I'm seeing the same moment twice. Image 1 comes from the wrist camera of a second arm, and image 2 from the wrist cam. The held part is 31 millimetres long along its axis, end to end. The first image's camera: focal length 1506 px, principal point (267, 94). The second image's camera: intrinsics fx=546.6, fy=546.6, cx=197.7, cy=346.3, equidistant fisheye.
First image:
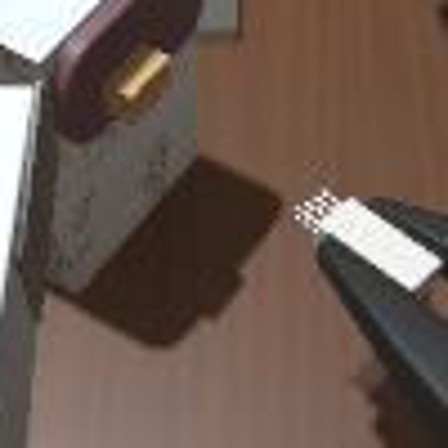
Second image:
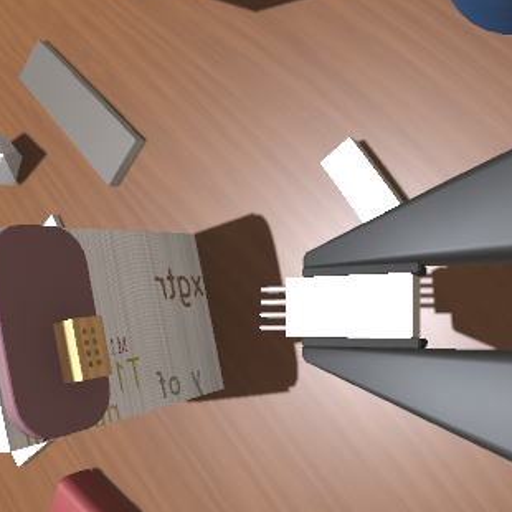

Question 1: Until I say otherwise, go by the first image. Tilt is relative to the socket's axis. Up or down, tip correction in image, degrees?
Down 8°
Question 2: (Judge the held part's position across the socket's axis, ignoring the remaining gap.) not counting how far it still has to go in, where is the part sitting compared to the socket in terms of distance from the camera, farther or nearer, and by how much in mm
farther, 10.7 mm
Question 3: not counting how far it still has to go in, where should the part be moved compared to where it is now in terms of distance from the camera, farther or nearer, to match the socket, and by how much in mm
nearer, 10.7 mm
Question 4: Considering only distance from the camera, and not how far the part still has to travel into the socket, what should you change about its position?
Move it closer to the camera
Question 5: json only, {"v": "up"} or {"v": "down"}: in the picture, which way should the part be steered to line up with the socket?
{"v": "up"}
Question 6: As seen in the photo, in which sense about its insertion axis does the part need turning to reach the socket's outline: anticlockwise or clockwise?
anticlockwise
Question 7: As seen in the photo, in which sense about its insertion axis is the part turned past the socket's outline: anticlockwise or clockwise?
clockwise
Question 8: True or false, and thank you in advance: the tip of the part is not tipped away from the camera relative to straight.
False
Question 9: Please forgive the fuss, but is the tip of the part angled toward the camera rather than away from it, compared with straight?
No
